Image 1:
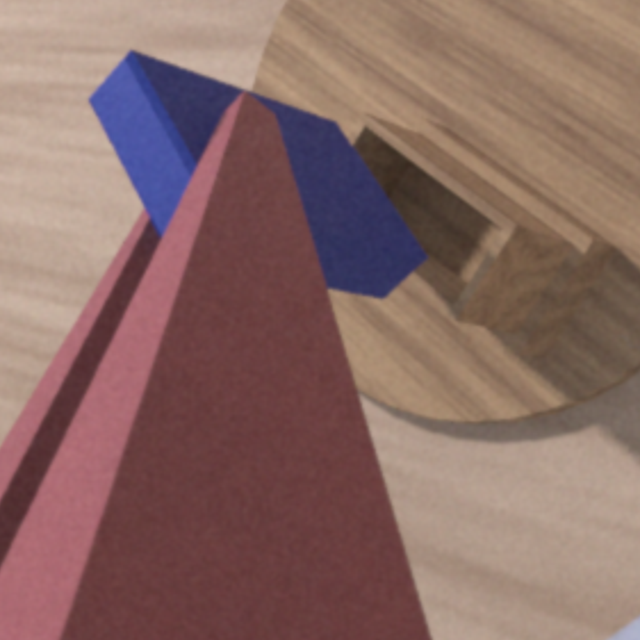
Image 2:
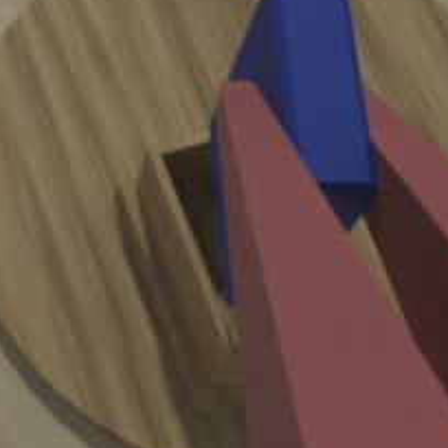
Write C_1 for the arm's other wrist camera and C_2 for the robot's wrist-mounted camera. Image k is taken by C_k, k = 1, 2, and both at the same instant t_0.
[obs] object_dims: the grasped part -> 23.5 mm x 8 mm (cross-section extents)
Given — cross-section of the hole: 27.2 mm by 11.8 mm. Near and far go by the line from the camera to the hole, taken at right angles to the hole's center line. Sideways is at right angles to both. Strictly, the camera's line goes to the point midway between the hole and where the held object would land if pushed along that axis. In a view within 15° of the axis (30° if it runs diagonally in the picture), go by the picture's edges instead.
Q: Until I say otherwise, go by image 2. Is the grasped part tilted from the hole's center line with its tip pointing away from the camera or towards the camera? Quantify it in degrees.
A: 1° away
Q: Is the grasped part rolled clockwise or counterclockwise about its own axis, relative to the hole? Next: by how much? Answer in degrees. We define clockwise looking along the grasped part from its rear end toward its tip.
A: 16° clockwise
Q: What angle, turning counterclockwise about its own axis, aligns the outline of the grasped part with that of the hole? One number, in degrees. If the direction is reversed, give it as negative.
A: 16
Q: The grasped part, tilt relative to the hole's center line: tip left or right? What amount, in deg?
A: 1° left
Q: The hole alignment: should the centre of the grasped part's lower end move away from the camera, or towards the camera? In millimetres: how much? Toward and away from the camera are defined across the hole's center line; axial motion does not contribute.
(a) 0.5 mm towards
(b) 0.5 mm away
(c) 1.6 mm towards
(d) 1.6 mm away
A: d
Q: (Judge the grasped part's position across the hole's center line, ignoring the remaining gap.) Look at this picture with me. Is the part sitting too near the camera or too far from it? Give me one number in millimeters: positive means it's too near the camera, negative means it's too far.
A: +1.6 mm
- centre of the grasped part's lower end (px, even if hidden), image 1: (362, 208)
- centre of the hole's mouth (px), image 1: (407, 211)
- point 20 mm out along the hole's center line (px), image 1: (315, 183)
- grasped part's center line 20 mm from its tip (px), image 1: (264, 181)
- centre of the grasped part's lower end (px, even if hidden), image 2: (248, 215)
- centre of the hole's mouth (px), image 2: (238, 233)
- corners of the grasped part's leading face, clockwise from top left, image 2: (214, 134), (263, 134), (283, 301), (231, 301)
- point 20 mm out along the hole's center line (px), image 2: (266, 174)
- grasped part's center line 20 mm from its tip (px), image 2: (280, 154)
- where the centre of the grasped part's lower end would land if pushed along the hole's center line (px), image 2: (234, 244)
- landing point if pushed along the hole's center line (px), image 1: (409, 222)
